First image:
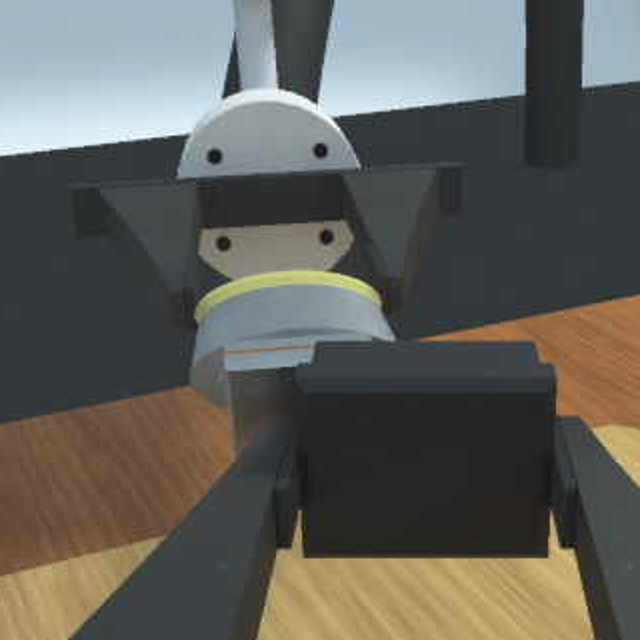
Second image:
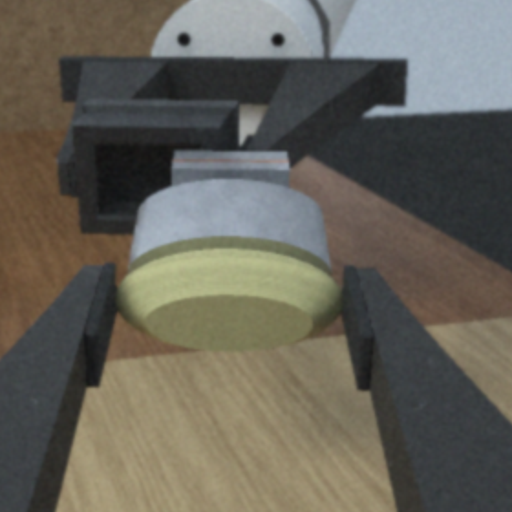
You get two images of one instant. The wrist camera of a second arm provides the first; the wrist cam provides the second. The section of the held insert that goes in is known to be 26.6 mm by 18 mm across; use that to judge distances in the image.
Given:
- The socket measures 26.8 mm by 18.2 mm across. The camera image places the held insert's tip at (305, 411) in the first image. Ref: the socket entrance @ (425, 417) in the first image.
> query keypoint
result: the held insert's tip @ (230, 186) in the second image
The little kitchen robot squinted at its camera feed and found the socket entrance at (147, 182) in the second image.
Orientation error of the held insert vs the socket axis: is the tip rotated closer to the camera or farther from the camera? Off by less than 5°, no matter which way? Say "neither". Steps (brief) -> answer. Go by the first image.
Tip at (305, 411)
50 mm back along its center line: (292, 330)
If it were straight, that would be at (327, 324)
The difference has a component of 9.4 px farther from the camera
At about 4.43 px/mm, that's 9.4 / 4.43 = 2.1 mm
Its tail end leans asin(2.1 / 50) = 2° that way, so its tip points closer to the camera
So: neither
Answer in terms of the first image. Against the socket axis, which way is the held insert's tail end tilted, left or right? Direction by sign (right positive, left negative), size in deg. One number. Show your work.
Tip at (305, 411)
50 mm back along its center line: (292, 330)
If it were straight, that would be at (327, 324)
The difference has a component of 33.8 px left
At about 4.69 px/mm, that's 33.8 / 4.69 = 7.2 mm
Its tail end leans asin(7.2 / 50) = 8° that way, so its tip points right
So: -8
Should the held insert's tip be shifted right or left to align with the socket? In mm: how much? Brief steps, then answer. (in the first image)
Tip at (305, 411), socket at (425, 417)
Gap along the axis ≈ 2.2 mm
Pushed straight in, it lands at (304, 416)
Its miss has a component of 120.6 px left
Scale that way ≈ 5.76 px/mm
Offset = 120.6 / 5.76 = 20.9 mm
So: right, 20.9 mm
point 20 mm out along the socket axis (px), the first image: (425, 377)
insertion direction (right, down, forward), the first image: [0.00, 0.41, -0.91]
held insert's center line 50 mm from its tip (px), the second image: (229, 263)
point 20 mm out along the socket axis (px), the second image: (128, 207)
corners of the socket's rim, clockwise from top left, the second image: (92, 145), (199, 147), (201, 219), (97, 215)
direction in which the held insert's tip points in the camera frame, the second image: [0.01, -0.42, 0.91]
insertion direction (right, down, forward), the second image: [0.16, -0.40, 0.90]
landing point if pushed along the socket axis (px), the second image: (231, 183)
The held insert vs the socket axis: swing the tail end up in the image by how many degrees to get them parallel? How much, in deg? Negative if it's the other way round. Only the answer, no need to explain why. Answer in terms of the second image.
1
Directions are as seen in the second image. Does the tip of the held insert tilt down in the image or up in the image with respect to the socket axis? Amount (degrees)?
up, 1°
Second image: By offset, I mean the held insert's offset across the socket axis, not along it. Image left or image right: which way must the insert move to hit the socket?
Image left
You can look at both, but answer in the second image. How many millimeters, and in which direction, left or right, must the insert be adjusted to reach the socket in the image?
21.1 mm, left
